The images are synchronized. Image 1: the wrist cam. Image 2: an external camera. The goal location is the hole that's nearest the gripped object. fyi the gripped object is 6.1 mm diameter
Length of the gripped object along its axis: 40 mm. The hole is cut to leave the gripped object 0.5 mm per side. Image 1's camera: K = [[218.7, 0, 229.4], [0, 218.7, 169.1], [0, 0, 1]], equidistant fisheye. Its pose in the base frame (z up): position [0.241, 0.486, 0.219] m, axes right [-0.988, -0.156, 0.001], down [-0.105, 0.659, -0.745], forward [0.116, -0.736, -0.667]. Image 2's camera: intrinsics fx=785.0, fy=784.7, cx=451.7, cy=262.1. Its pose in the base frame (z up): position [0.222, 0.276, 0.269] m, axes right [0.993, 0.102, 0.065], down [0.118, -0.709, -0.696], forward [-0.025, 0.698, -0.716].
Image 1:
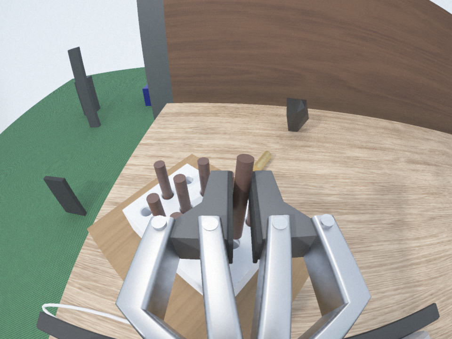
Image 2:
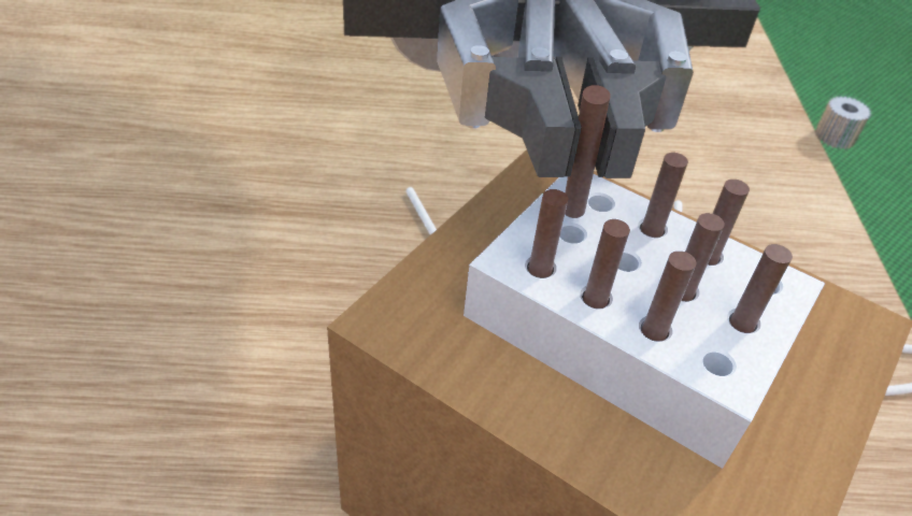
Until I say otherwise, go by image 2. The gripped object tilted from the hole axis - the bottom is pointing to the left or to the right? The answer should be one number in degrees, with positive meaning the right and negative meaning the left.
1.3
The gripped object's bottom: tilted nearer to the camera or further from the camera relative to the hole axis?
further
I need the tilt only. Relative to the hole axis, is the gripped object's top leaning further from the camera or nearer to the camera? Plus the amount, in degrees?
nearer, 9.5°
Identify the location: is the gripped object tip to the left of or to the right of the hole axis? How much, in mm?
left, 1.0 mm
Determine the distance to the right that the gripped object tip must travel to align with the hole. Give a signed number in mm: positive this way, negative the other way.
1.0
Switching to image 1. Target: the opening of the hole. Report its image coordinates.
[232, 242]
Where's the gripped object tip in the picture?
[235, 234]
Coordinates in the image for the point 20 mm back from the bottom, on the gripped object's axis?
[239, 202]
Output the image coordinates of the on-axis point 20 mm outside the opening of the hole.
[233, 219]
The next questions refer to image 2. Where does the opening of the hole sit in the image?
[572, 232]
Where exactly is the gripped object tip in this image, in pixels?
[573, 209]
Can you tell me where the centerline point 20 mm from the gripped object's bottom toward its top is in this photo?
[584, 156]
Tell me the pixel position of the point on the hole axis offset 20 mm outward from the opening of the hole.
[585, 175]
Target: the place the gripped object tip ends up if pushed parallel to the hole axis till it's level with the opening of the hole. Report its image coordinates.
[568, 231]
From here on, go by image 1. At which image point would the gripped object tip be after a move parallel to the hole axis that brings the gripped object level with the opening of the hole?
[234, 243]
